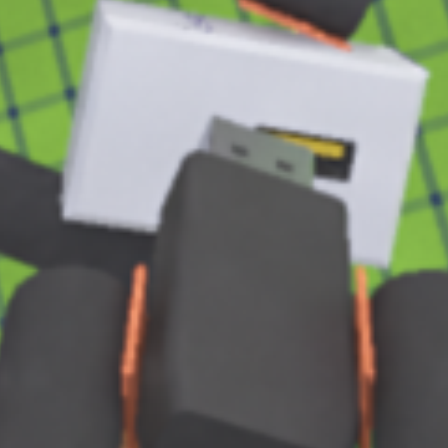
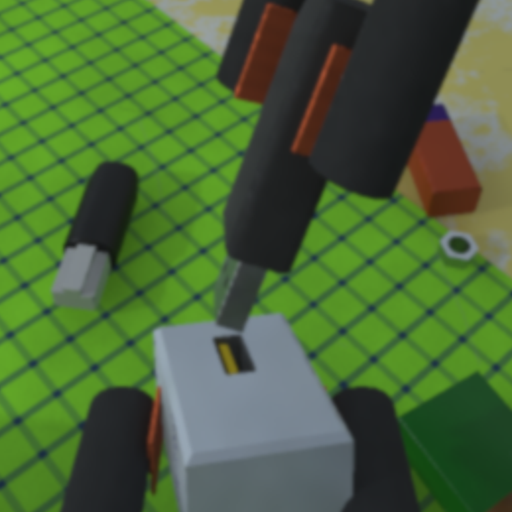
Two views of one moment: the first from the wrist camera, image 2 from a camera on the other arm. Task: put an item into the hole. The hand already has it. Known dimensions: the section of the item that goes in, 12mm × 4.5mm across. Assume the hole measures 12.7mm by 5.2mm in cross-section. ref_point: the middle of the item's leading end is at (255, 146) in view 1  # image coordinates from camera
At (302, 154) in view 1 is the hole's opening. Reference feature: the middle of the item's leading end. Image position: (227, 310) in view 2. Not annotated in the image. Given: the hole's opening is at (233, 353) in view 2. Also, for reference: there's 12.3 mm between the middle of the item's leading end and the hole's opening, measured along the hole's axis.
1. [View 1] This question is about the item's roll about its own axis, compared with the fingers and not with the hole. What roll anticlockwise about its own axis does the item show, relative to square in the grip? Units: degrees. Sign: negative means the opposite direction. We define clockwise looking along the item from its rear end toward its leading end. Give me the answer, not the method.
-22
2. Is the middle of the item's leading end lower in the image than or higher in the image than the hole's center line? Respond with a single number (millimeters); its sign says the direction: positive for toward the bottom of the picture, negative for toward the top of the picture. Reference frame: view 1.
-3.9
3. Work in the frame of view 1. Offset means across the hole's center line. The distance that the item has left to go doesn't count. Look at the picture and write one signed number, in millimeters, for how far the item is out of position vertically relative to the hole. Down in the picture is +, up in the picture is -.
-3.9 mm
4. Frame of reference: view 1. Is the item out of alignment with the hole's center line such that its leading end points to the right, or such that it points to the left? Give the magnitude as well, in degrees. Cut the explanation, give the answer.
right, 8 degrees
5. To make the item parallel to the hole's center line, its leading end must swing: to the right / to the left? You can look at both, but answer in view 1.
left
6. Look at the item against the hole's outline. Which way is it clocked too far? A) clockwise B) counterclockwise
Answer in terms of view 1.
A
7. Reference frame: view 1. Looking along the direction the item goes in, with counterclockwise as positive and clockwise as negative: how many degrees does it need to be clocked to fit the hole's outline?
9°
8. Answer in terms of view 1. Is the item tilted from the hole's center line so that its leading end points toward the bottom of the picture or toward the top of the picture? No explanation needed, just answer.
up
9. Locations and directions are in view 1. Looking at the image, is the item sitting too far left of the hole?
Yes
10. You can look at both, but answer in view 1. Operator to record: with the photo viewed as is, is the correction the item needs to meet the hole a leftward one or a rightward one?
Rightward
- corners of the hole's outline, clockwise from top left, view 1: (254, 124), (358, 141), (349, 184), (246, 167)
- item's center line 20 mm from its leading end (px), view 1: (252, 255)
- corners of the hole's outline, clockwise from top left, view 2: (211, 337), (241, 333), (257, 371), (225, 375)
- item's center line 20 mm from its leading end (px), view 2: (272, 195)
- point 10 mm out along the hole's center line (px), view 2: (232, 299)
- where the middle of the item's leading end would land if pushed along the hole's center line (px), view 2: (229, 380)
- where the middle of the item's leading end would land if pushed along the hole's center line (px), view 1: (240, 123)
